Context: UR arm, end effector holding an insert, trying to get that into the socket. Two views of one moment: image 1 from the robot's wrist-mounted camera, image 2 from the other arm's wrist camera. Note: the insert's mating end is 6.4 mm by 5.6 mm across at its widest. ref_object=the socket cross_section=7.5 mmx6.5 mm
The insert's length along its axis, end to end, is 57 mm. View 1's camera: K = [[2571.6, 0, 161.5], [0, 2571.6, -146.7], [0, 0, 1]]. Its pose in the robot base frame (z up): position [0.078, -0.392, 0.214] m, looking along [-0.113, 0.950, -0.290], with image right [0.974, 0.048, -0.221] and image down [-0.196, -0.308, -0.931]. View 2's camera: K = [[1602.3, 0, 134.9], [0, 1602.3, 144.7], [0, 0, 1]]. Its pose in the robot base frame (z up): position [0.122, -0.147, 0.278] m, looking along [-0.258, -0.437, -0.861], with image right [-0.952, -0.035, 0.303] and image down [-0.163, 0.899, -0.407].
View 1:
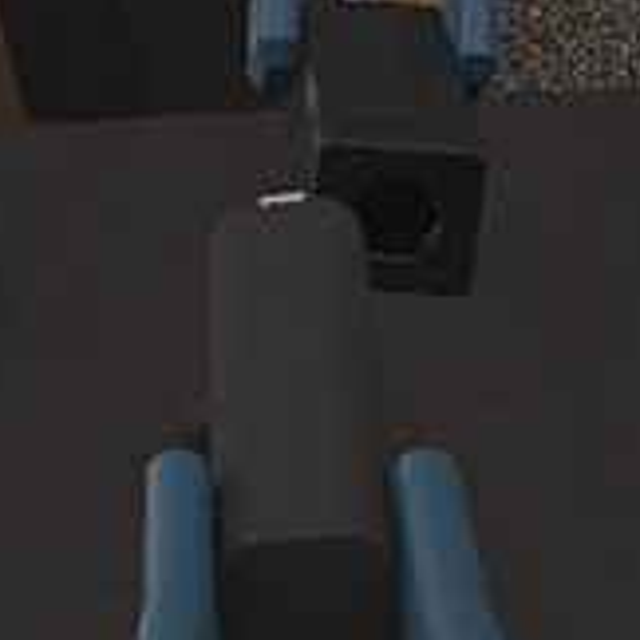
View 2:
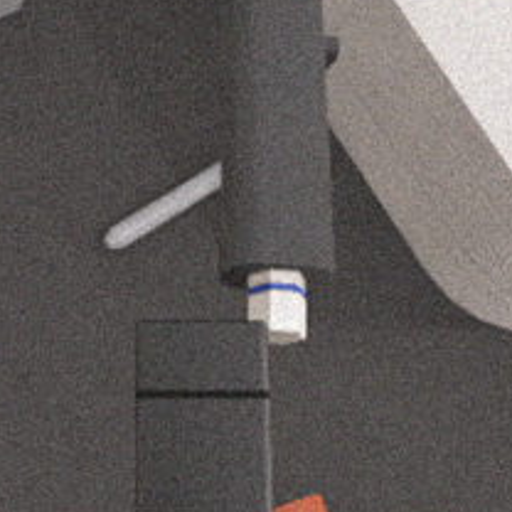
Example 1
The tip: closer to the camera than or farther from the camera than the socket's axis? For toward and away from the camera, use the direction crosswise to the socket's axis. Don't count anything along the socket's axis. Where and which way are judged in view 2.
Farther

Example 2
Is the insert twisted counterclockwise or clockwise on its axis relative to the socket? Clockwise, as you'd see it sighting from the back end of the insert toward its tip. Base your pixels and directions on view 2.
Counterclockwise

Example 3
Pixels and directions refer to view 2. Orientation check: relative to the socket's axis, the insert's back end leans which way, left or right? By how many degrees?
Right, 1°
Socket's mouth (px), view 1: [394, 219]
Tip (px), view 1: [286, 227]
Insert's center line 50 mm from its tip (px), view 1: [304, 546]
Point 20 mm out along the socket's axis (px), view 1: [416, 327]
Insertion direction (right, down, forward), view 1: [0.01, -0.25, 0.97]
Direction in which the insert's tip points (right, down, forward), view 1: [0.02, -0.25, 0.97]
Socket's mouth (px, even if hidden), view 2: [199, 335]
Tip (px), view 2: [277, 336]
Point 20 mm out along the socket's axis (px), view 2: [196, 162]
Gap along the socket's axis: 0.2 mm
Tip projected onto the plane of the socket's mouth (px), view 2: [277, 338]
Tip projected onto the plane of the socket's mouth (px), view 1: [286, 226]

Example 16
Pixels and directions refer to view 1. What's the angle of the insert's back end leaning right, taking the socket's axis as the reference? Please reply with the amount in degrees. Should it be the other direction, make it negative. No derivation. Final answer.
-1

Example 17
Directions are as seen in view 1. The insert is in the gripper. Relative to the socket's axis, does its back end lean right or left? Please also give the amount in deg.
Left, 1°

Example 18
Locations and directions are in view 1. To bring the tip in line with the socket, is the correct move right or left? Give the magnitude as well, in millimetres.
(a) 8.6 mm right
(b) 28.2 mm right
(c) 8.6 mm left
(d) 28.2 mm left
a

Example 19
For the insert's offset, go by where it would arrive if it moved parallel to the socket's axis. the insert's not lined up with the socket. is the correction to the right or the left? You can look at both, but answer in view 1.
to the right
